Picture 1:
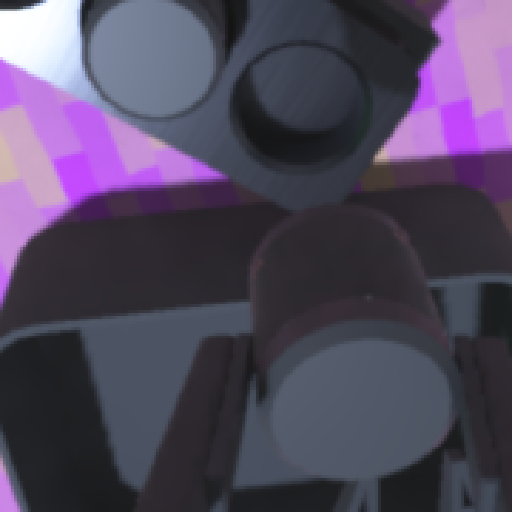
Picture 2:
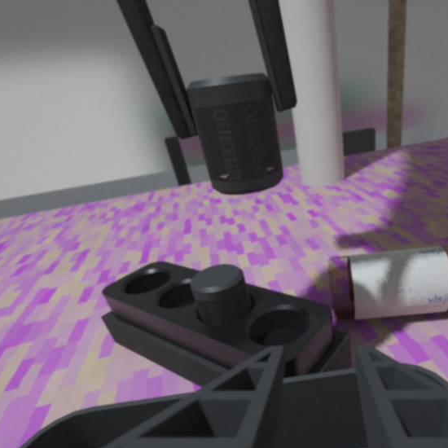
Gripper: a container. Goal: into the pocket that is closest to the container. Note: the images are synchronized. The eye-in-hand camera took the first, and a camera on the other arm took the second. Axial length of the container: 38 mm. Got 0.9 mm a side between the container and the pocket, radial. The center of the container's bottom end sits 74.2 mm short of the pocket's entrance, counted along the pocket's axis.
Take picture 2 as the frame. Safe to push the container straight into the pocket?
Yes. It's lined up and straight, so guide it straight in.
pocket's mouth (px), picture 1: (301,110)
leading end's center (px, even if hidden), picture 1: (333,271)
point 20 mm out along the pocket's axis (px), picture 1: (308,144)
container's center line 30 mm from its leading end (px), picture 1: (355,377)
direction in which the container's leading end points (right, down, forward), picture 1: [-0.13, -0.51, 0.85]
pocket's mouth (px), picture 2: (278,323)
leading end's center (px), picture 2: (249,185)
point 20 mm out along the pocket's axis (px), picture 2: (271,292)
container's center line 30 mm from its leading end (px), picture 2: (232,103)
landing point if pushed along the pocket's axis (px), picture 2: (277,323)
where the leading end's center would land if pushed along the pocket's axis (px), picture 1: (300,111)
